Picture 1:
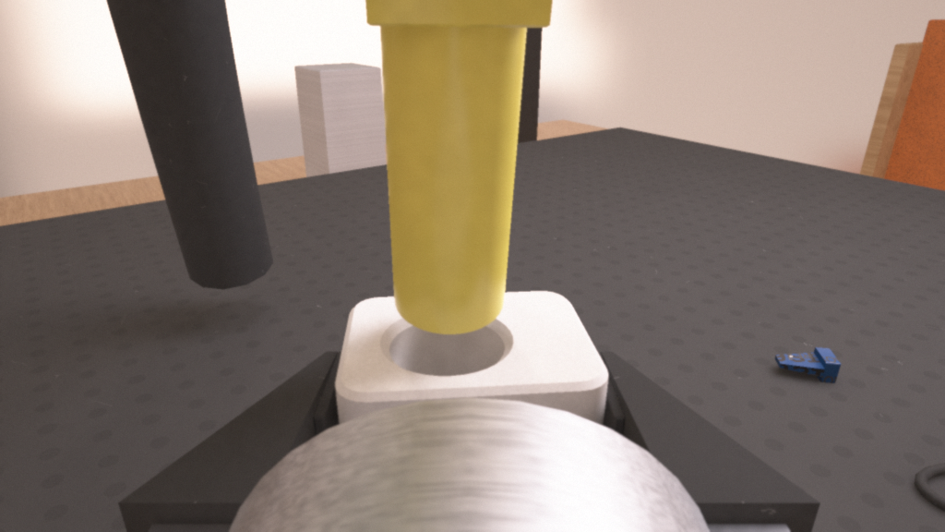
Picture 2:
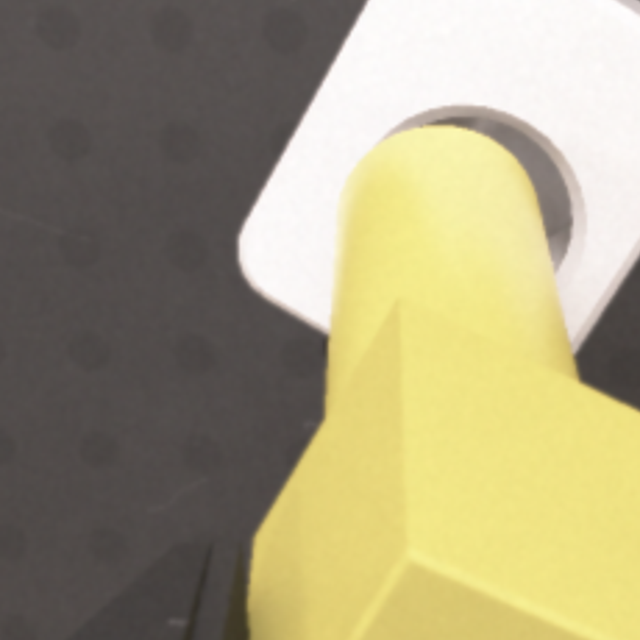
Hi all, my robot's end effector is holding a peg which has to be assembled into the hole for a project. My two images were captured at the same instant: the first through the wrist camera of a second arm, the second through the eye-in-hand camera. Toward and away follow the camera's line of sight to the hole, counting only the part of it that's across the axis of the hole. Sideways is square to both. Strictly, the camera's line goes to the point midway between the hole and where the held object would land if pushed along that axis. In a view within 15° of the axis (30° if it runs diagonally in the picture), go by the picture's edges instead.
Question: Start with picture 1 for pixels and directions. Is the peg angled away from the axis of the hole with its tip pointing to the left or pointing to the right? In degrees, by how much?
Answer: left, 1.3°
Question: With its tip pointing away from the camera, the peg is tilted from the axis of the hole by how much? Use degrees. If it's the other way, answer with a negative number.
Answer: 12.0
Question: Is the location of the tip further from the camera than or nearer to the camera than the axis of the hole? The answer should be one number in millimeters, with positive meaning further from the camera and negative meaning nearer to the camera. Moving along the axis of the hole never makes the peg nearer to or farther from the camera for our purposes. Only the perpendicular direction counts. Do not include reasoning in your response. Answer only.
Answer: 3.3
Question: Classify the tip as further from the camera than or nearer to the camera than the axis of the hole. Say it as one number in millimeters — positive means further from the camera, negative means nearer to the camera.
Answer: 3.3
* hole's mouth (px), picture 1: (447, 338)
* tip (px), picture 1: (449, 297)
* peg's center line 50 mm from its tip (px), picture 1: (452, 81)
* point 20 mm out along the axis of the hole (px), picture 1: (445, 258)
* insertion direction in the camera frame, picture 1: [0.00, 0.92, 0.40]
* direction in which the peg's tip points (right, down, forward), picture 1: [-0.03, 0.82, 0.58]
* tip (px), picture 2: (437, 223)
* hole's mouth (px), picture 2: (467, 222)
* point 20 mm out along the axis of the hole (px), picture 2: (443, 270)
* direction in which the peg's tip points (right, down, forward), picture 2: [-0.08, -0.42, 0.90]
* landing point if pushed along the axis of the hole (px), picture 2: (448, 203)
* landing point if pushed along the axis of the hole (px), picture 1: (449, 331)
